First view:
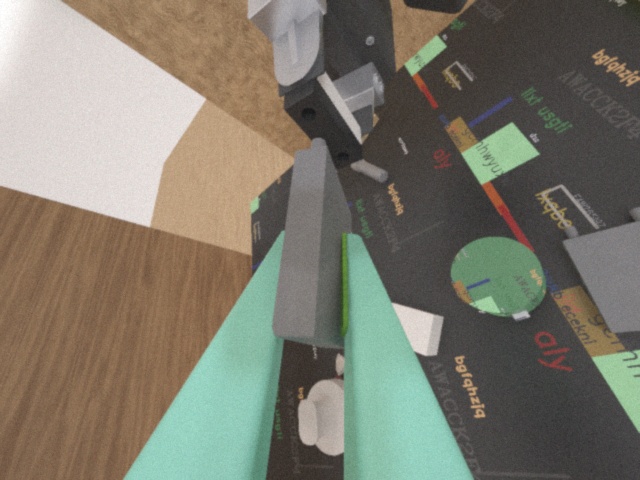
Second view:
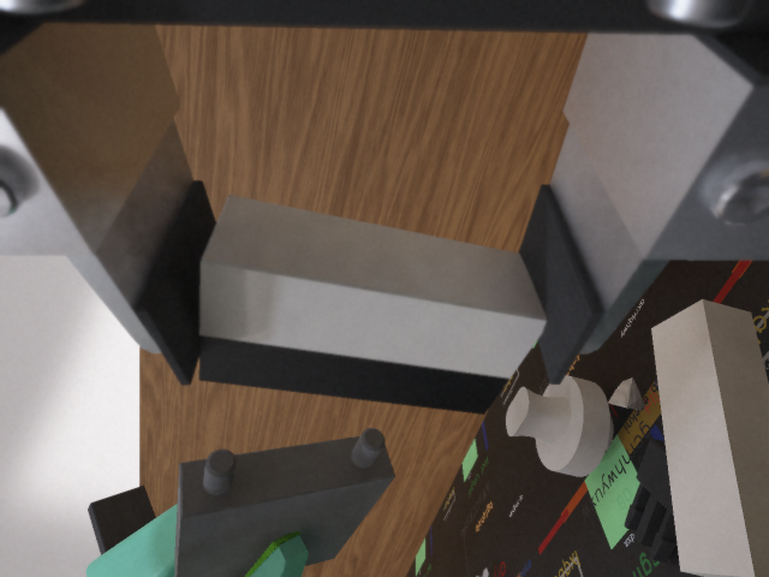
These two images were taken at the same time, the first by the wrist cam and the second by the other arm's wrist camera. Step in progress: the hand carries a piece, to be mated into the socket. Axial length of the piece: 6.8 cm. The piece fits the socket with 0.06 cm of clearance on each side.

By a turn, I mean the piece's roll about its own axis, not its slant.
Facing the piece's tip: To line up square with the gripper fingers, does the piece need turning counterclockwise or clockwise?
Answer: counterclockwise

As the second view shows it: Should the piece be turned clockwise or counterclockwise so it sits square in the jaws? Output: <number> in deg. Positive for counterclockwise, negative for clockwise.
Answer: 18

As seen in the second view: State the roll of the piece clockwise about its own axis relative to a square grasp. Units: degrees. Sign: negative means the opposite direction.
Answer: 18

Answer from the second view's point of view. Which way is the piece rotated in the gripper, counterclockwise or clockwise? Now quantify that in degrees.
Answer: 18° clockwise

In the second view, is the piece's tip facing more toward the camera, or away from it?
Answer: toward
